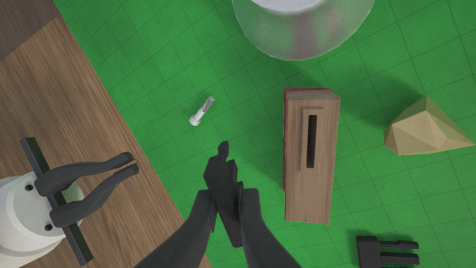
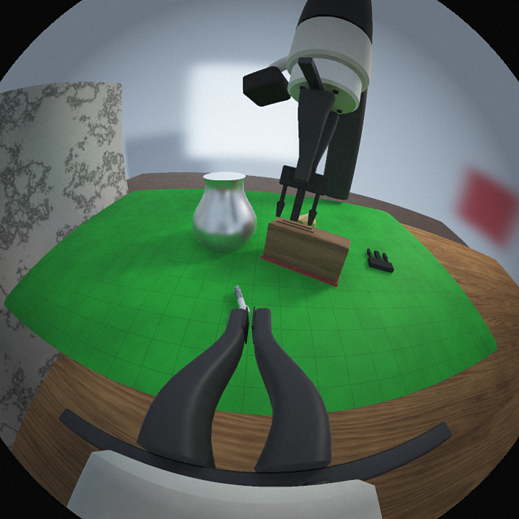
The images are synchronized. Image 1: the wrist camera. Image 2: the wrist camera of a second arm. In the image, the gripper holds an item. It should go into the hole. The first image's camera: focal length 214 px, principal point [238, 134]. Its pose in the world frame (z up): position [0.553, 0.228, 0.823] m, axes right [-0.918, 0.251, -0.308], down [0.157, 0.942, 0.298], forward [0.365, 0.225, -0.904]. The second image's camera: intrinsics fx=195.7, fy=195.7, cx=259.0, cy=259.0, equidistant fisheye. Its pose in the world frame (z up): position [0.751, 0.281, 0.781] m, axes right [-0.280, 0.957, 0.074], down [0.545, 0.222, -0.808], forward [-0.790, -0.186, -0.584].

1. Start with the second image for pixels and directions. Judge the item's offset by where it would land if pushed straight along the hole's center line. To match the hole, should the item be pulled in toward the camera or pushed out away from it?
Pushed out
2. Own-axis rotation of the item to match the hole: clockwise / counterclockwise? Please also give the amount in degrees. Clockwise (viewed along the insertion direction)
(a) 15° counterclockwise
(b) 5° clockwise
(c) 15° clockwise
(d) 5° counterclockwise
c
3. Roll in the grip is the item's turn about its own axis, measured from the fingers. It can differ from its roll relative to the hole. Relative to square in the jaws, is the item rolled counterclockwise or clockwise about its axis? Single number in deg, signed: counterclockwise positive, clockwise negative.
15
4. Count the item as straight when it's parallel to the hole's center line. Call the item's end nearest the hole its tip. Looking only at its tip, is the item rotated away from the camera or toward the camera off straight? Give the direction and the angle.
Toward the camera, 10°
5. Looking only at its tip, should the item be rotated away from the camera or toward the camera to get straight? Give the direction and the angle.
Away from the camera, 10°
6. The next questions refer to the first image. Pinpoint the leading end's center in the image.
[232, 164]
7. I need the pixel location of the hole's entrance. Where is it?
[311, 142]
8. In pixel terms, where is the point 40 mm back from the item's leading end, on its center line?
[227, 209]
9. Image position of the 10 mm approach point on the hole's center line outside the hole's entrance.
[313, 148]
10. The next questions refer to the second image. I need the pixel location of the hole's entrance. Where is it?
[296, 224]
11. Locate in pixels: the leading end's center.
[293, 220]
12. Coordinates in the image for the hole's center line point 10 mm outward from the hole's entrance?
[298, 215]
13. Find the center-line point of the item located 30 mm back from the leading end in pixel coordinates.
[302, 185]
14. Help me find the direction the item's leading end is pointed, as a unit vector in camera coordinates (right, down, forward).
[-0.22, 0.91, 0.36]
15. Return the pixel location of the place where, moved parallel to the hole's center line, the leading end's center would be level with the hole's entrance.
[289, 240]
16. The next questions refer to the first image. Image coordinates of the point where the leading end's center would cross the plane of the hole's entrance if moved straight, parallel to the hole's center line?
[238, 152]
